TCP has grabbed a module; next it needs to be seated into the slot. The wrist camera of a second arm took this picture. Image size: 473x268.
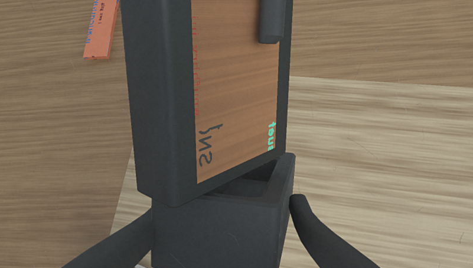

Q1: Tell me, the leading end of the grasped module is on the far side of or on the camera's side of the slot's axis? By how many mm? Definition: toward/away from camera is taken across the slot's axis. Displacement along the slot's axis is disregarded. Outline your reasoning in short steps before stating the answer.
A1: Leading end at (219, 170), slot at (245, 170)
Gap along the axis ≈ 4.5 mm
Pushed straight in, it lands at (219, 183)
Its miss has a component of 14.5 px towards the camera
Scale that way ≈ 0.79 px/mm
Offset = 14.5 / 0.79 = 18.4 mm
=> camera's side, 18.4 mm
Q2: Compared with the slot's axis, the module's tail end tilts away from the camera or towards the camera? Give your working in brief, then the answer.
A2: If it were straight, the module would be seen about 74° from end-on
It's seen about 66° from end-on
Its tail end leans 74 - 66 = 8° towards the camera, so its leading end points away from the camera
=> towards
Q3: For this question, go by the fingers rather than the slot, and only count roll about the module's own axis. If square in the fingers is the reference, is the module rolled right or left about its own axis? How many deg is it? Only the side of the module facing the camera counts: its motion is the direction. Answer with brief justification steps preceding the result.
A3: Across its leading end, its midline runs from (202, 164) to (238, 177)
Square in the fingers, that would run from (196, 168) to (243, 172)
So it's rolled about 28° left
=> left, 28°
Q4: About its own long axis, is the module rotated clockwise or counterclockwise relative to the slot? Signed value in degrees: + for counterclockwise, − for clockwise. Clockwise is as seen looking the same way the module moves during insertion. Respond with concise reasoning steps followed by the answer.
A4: Across its leading end, its midline runs from (202, 164) to (238, 177)
Matched to the slot, that would run from (196, 168) to (243, 172)
So it's rolled about 28° clockwise
=> -28
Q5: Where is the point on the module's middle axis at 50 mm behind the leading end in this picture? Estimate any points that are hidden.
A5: (217, 12)
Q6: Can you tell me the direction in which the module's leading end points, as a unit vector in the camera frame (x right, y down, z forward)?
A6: [-0.01, 0.94, 0.34]
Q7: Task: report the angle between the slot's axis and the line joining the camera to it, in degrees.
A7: 75°
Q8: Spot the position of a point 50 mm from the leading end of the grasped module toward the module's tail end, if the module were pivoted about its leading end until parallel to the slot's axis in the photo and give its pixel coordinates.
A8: (226, 14)
